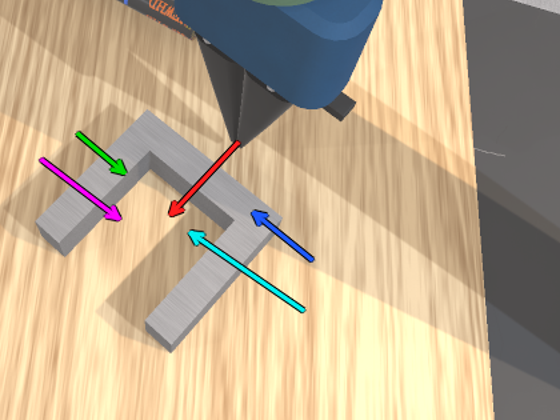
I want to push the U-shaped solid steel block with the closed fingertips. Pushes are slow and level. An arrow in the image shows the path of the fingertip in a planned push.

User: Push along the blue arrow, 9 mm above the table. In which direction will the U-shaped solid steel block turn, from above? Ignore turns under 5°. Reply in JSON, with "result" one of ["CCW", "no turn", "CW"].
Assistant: {"result": "CCW"}
